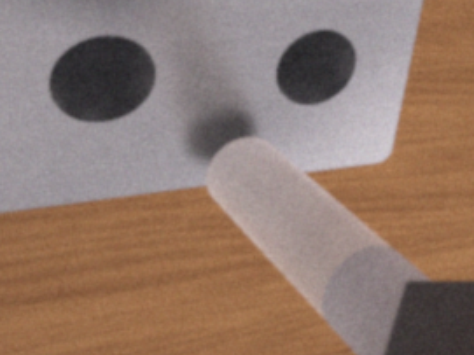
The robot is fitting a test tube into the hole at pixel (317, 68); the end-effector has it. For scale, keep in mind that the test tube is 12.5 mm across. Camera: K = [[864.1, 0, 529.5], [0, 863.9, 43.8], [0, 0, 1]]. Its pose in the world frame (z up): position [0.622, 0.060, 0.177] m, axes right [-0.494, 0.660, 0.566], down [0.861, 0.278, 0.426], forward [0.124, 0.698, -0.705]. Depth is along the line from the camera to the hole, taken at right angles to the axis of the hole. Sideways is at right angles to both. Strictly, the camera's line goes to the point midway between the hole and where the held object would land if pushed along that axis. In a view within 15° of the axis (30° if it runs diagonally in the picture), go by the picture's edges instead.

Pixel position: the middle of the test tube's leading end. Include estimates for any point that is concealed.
[241, 169]
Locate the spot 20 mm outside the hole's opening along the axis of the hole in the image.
[367, 124]
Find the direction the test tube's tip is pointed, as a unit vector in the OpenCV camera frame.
[-0.64, -0.28, 0.72]
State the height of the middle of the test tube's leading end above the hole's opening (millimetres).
5 mm
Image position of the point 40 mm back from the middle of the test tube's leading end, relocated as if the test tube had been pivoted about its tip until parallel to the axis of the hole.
[339, 327]
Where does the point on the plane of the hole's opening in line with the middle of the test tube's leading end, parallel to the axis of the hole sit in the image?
[231, 154]
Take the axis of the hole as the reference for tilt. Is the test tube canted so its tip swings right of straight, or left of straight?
Left
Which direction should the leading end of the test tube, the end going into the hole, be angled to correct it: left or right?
right
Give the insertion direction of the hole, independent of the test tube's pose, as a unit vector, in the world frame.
[0.00, 0.00, -1.00]
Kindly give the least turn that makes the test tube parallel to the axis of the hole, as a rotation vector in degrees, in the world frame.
[0, 10, 0]
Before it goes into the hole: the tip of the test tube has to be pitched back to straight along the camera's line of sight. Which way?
Toward the lens
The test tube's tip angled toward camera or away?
away
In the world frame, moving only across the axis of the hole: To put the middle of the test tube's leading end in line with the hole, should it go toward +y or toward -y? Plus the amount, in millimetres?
+y, 7 mm
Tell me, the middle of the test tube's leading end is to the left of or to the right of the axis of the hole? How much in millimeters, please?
Left, 20 mm
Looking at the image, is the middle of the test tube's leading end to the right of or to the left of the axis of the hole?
Left
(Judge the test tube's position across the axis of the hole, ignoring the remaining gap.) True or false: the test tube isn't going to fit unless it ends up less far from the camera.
True
